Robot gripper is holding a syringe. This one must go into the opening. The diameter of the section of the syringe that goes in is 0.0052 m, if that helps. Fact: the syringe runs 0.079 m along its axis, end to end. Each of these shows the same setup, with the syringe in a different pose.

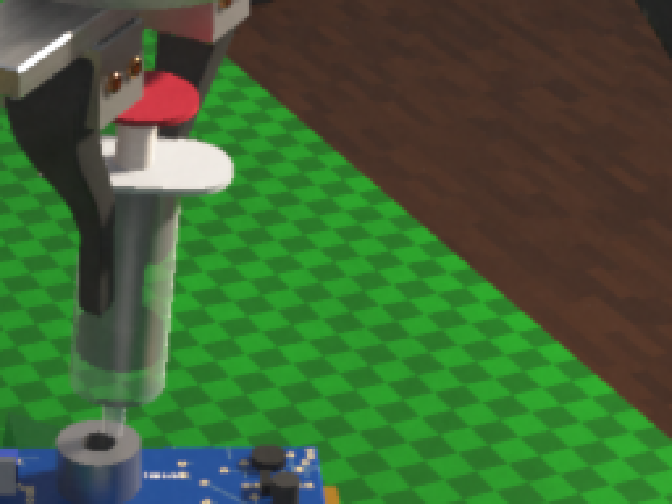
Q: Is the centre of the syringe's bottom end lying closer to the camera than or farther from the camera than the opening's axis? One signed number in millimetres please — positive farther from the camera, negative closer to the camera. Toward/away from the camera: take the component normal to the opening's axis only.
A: +1.8
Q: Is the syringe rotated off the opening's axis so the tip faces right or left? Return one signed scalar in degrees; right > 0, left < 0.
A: -3
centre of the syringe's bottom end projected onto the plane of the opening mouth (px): (112, 437)

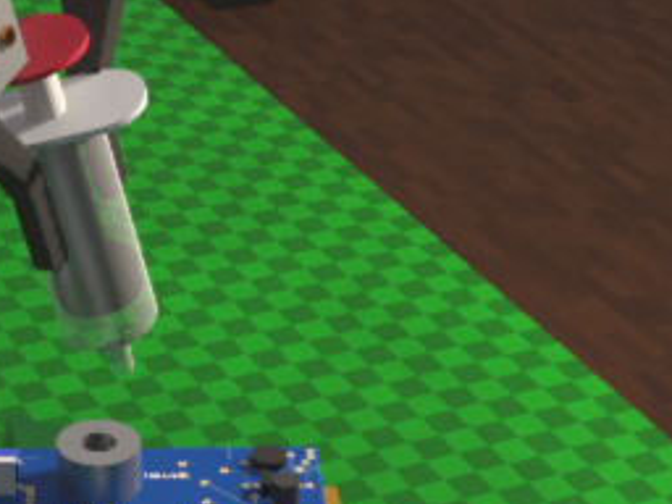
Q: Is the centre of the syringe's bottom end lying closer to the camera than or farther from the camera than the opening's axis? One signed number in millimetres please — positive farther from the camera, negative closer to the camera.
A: -3.4
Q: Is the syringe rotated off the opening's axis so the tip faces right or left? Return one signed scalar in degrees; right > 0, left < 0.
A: +15
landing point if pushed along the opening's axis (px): (123, 451)

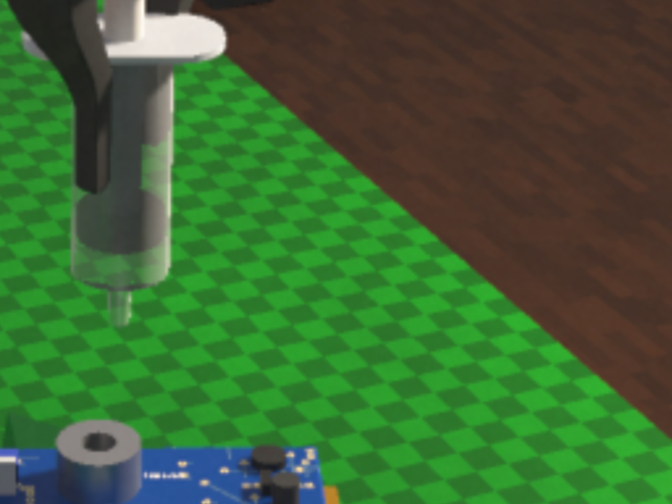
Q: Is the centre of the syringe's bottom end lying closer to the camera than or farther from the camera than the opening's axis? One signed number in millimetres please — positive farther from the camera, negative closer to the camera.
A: -1.9
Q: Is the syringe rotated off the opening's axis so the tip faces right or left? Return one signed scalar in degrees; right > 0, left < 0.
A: 0
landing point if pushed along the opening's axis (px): (116, 447)

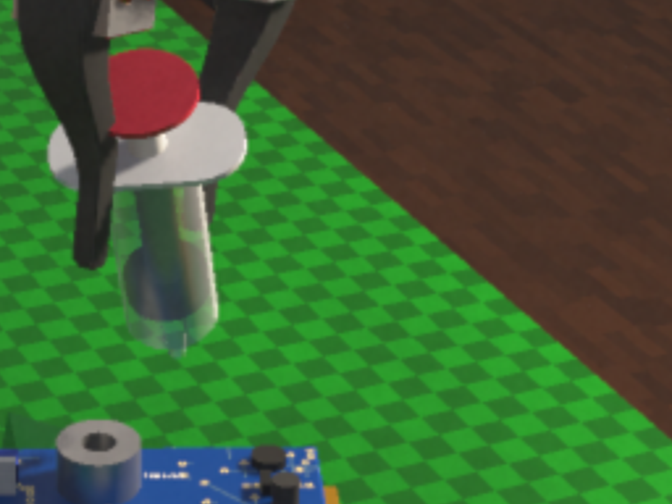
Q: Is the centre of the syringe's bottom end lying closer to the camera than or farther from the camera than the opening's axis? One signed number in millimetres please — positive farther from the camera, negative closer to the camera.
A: +21.1
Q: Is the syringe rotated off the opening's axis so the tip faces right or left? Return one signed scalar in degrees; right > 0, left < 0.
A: +7
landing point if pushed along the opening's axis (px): (176, 390)

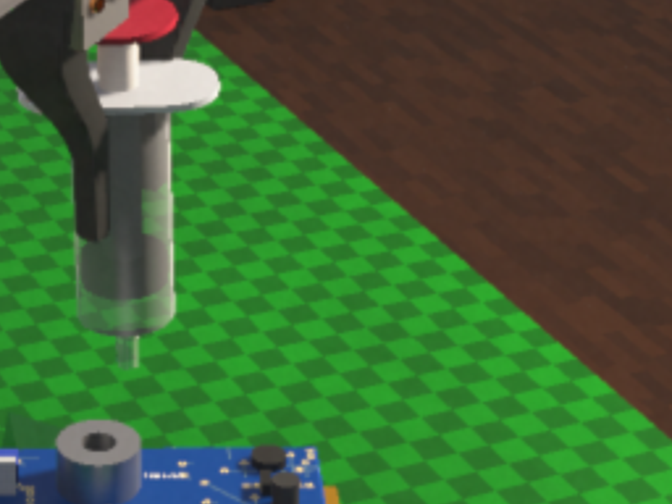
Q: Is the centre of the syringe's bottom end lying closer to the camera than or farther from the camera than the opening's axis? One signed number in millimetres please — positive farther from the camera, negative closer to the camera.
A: -0.9
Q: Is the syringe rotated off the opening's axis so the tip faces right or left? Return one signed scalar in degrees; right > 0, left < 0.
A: +3
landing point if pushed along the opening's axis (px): (126, 444)

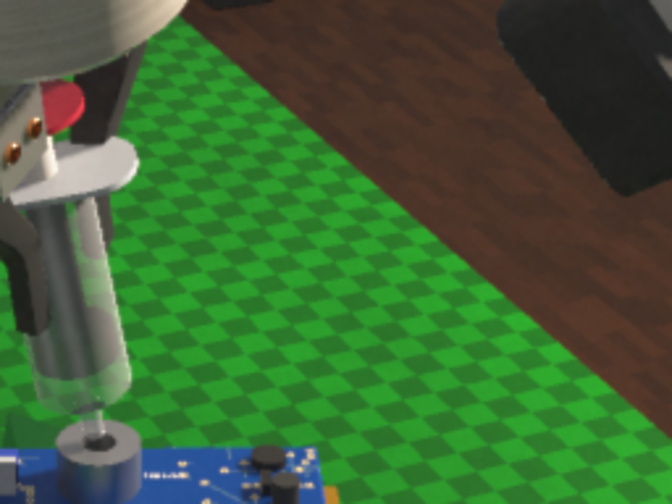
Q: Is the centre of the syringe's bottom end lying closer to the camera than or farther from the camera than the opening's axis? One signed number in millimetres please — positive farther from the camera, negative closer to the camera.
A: -0.6
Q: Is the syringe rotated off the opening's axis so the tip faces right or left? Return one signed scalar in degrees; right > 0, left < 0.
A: +11
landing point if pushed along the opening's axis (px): (94, 443)

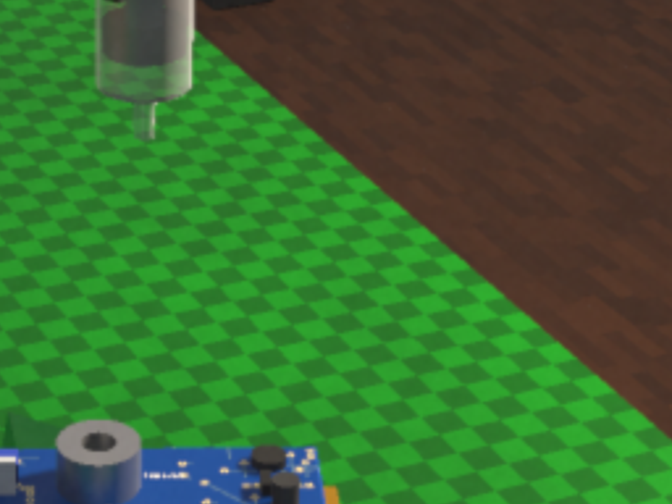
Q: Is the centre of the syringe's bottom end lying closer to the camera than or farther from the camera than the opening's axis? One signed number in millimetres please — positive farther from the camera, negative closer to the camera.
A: +20.0
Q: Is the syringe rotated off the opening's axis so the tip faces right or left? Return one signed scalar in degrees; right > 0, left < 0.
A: +1
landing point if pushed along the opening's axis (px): (138, 392)

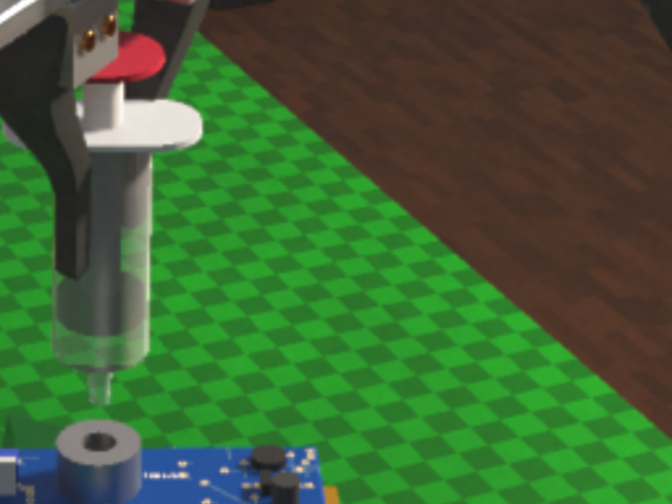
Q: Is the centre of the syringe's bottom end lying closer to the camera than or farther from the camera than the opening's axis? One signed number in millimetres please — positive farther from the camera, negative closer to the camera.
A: 0.0
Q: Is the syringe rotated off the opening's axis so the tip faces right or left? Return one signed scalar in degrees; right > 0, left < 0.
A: 0
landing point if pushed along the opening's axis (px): (98, 442)
